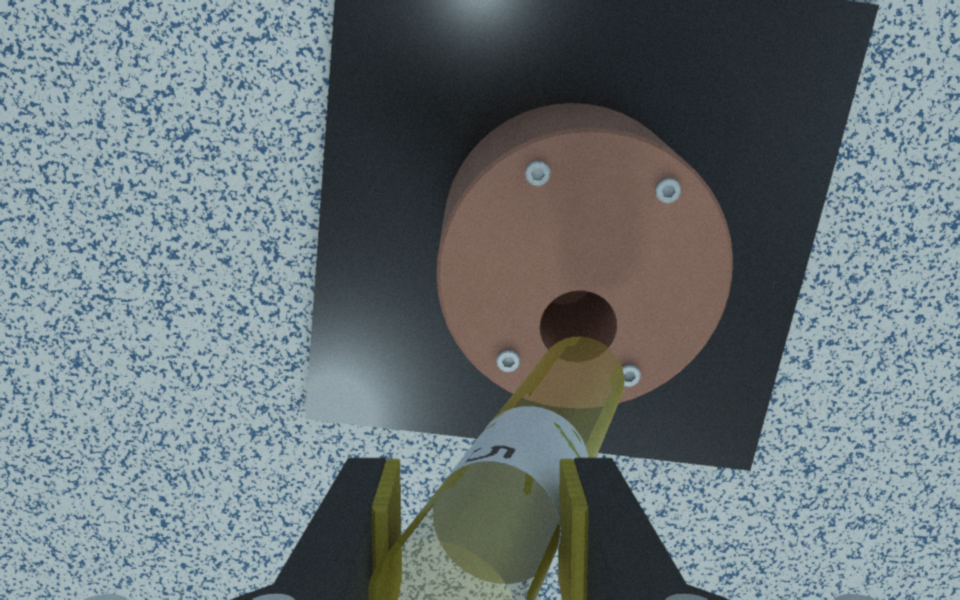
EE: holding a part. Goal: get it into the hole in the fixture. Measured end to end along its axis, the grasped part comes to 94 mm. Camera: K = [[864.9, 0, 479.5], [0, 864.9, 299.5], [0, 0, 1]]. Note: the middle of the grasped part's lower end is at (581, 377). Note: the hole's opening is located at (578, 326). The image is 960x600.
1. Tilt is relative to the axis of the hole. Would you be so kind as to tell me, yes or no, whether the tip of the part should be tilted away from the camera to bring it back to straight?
No

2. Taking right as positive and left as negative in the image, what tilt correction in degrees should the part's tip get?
-14°

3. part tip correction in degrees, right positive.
-14
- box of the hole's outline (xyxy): [539, 290, 617, 362]
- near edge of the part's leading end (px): (573, 340)
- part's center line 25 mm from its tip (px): (559, 415)
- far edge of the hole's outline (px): (587, 360)
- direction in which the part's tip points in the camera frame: [0.28, -0.21, 0.93]
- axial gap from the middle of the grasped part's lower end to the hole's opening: 29.1 mm
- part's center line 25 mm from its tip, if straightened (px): (596, 433)
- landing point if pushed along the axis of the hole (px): (569, 327)
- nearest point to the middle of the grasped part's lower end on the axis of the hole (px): (592, 376)
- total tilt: 18 degrees
